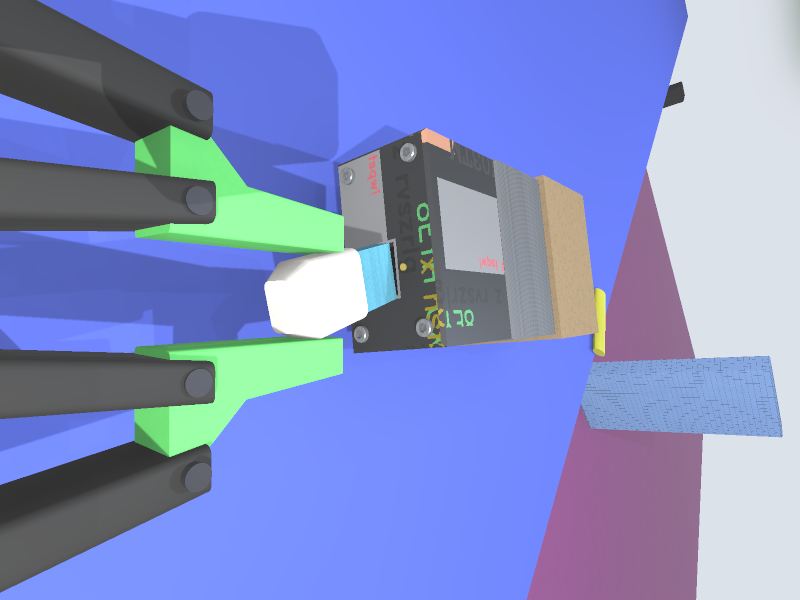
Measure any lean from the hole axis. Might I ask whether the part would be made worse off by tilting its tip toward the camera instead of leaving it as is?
No
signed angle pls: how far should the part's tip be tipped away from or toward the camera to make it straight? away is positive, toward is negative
-9°
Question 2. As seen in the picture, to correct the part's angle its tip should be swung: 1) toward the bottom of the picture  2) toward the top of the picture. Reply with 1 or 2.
1
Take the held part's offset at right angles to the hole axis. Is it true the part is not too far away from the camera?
Yes
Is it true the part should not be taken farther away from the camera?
No
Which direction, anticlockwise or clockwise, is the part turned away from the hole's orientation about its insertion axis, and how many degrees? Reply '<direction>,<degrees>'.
clockwise,7
